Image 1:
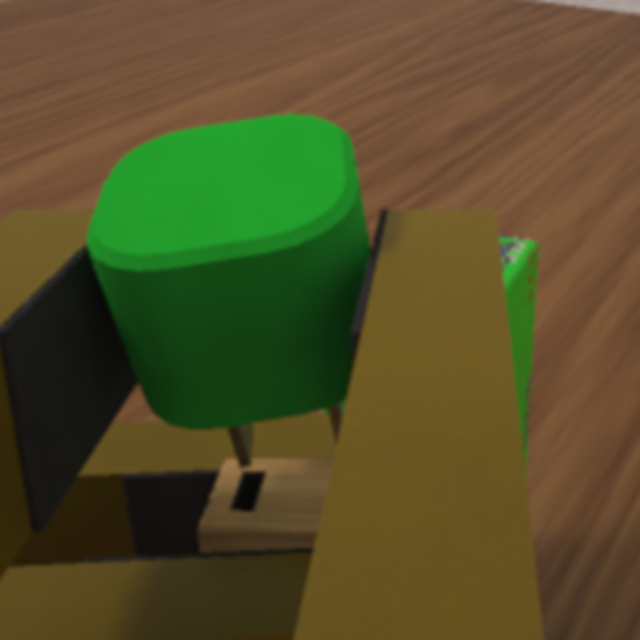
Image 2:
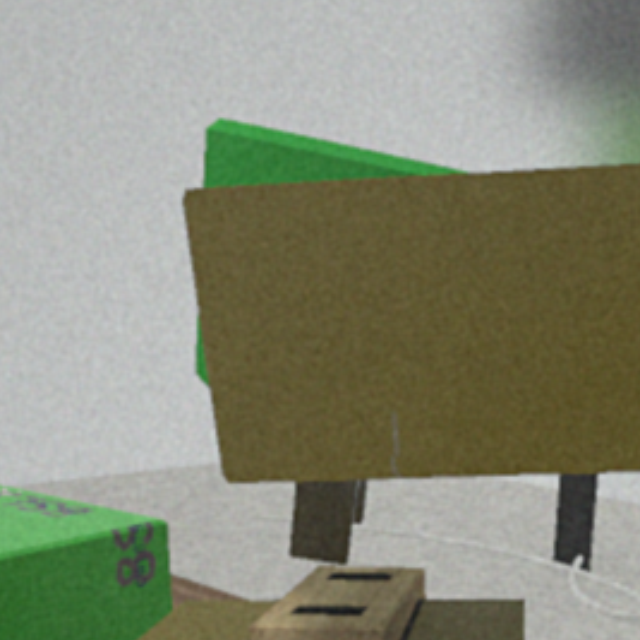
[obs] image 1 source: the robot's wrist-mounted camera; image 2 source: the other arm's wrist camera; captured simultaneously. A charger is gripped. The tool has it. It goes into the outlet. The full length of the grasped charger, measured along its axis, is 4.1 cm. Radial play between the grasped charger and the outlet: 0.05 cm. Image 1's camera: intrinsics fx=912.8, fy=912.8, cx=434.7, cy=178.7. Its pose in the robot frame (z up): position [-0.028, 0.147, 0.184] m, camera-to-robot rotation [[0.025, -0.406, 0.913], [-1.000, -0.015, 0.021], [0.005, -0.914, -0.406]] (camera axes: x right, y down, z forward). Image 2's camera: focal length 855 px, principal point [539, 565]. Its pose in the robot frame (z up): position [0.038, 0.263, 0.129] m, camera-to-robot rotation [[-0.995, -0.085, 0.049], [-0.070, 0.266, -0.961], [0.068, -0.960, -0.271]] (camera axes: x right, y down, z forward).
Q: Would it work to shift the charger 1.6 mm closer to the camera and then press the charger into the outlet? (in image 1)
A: No. Tilt the charger's back end 7.6° right and 10.6° farther from the camera, pivoting on its tip. Twist it 8.2° clockwise, as seen from its back end. Then make that move, and push it straight in.
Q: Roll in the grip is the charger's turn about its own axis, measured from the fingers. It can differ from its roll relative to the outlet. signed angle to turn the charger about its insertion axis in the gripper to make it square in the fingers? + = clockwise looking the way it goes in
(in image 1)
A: +8.8°
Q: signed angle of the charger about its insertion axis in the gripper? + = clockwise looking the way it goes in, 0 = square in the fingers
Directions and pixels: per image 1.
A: -8.8°
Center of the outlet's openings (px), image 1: [295, 490]
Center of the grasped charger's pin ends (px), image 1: [295, 442]
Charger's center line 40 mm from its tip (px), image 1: [227, 188]
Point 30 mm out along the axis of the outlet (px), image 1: [280, 288]
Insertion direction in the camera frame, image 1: [0.01, 0.94, 0.34]
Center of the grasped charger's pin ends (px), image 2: [328, 539]
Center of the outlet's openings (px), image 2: [345, 592]
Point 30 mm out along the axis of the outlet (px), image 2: [327, 330]
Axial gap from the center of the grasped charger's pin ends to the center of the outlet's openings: 6.5 mm
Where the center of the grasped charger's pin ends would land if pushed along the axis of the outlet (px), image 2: [332, 592]
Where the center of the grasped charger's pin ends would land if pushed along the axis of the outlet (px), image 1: [298, 482]
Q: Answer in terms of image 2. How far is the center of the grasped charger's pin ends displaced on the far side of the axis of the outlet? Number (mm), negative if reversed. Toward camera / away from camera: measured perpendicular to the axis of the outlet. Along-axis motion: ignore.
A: 0.6
